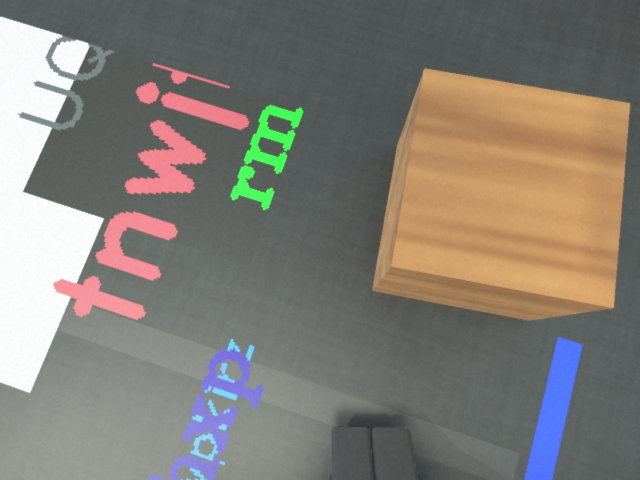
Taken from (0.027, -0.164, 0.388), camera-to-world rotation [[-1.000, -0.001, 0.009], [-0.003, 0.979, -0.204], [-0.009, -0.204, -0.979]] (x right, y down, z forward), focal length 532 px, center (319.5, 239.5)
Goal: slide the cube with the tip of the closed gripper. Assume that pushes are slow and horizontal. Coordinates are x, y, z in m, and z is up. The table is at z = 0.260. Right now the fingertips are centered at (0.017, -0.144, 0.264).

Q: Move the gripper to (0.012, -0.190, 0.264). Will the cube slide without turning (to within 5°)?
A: No

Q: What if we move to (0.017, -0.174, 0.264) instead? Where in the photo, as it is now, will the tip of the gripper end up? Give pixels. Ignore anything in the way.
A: (367, 307)
